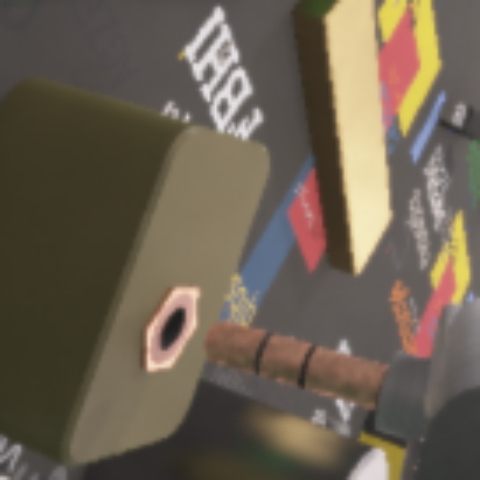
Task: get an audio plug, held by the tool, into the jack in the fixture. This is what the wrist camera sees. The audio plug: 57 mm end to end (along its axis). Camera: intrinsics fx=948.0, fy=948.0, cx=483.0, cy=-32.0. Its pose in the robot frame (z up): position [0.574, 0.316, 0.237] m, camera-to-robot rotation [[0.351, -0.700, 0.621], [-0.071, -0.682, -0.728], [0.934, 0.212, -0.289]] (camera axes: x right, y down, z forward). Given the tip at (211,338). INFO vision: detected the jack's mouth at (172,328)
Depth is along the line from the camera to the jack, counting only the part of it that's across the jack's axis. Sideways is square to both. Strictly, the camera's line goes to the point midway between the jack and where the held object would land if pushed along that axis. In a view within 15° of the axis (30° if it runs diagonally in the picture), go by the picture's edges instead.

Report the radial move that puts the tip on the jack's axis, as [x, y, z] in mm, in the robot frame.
[-0.4, -0.6, 0.0]
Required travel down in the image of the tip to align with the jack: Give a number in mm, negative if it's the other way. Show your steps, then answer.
Tip at (211,338), jack at (172,328)
Gap along the axis ≈ 7.3 mm
Pushed straight in, it lands at (173,324)
Its miss has a component of 4.0 px up in the image
Scale that way ≈ 6.85 px/mm
Offset = 4.0 / 6.85 = 0.6 mm
Final answer: +0.6
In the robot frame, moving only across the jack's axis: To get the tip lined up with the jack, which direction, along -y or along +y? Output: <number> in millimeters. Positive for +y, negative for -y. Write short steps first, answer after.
Move down in the image ≈ 0.6 mm, along [-0.97, -0.24, 0.00]
Move farther from the camera ≈ 0.5 mm, along [0.24, -0.97, 0.00]
y: 0.6 × -0.24 + 0.5 × -0.97 = -0.6 mm
Final answer: -0.6
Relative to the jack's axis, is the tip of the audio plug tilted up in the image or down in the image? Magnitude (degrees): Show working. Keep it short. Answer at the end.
Tip at (211,338)
30 mm back along its center line: (388,389)
If it were straight, that would be at (381,403)
The difference has a component of 15.6 px up in the image
At about 7.26 px/mm, that's 15.6 / 7.26 = 2.1 mm
Its rear end leans asin(2.1 / 30) = 4° that way, so its tip points down in the image
Final answer: Down, 4 degrees
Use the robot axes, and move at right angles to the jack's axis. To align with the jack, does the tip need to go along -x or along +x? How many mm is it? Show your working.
Move down in the image ≈ 0.6 mm, along [-0.97, -0.24, 0.00]
Move farther from the camera ≈ 0.5 mm, along [0.24, -0.97, 0.00]
x: 0.6 × -0.97 + 0.5 × 0.24 = -0.5 mm
Final answer: -x, 0.5 mm
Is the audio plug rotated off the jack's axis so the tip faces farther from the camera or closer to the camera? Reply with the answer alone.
Closer
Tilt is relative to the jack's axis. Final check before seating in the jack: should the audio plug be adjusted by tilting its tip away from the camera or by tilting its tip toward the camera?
It should be adjusted by tilting its tip 4° away from the camera.
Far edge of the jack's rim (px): (181,331)
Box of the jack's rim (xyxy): [158, 306, 186, 350]
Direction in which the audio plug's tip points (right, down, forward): [-0.96, -0.18, 0.20]
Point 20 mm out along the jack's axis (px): (280,369)
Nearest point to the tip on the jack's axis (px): (211,343)
